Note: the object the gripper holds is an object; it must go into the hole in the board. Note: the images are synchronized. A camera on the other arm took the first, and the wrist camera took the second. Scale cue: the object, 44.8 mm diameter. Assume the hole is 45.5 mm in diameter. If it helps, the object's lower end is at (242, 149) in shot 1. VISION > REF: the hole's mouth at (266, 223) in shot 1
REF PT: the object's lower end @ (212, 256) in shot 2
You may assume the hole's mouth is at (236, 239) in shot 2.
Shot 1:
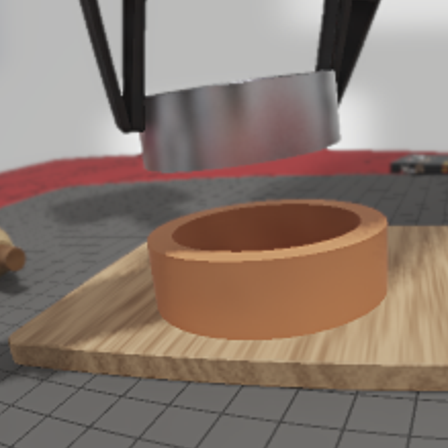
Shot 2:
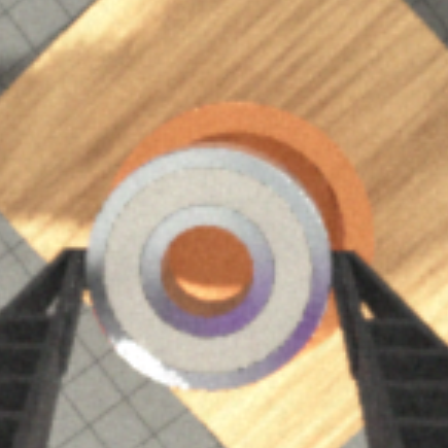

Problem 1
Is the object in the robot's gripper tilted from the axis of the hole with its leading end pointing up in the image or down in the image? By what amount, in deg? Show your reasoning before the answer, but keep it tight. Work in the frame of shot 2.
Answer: Leading end at (212, 256)
10 mm back along its center line: (209, 265)
If it were straight, that would be at (212, 264)
The difference has a component of 0.9 px down in the image
At about 5.34 px/mm, that's 0.9 / 5.34 = 0.2 mm
Its back end leans asin(0.2 / 10) = 1° that way, so its leading end points up in the image
So: Up, 1 deg

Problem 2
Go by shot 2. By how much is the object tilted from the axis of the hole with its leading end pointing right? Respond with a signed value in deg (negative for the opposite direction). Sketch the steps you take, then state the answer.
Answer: Leading end at (212, 256)
10 mm back along its center line: (209, 265)
If it were straight, that would be at (212, 264)
The difference has a component of 3.7 px left
At about 5.4 px/mm, that's 3.7 / 5.4 = 0.7 mm
Its back end leans asin(0.7 / 10) = 4° that way, so its leading end points right
So: 4

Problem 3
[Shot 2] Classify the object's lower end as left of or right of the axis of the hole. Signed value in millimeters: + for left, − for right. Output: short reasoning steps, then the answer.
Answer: Leading end at (212, 256), hole at (236, 239)
Gap along the axis ≈ 18.7 mm
Pushed straight in, it lands at (212, 243)
Its miss has a component of 24.2 px left
Scale that way ≈ 4.75 px/mm
Offset = 24.2 / 4.75 = 5.1 mm
So: 5.1

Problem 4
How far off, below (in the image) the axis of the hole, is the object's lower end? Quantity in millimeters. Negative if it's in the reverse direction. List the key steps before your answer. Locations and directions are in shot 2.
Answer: Leading end at (212, 256), hole at (236, 239)
Gap along the axis ≈ 18.7 mm
Pushed straight in, it lands at (212, 243)
Its miss has a component of 3.7 px down in the image
Scale that way ≈ 4.71 px/mm
Offset = 3.7 / 4.71 = 0.8 mm
So: 0.8

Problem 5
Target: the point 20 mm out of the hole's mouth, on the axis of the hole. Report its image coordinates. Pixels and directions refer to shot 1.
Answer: (259, 141)

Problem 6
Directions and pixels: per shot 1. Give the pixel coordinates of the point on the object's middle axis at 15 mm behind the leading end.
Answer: (233, 84)

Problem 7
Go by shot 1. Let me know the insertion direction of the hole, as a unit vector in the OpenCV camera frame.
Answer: [0.06, 0.94, 0.34]

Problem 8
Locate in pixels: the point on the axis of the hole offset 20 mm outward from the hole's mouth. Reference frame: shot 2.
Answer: (239, 253)

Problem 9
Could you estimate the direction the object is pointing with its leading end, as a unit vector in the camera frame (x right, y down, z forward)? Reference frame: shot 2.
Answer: [0.11, -0.10, 0.99]

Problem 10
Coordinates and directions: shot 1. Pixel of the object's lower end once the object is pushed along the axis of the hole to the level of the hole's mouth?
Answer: (249, 228)

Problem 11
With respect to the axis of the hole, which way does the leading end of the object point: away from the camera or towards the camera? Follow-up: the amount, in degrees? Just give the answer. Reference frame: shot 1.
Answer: Away, 3 deg
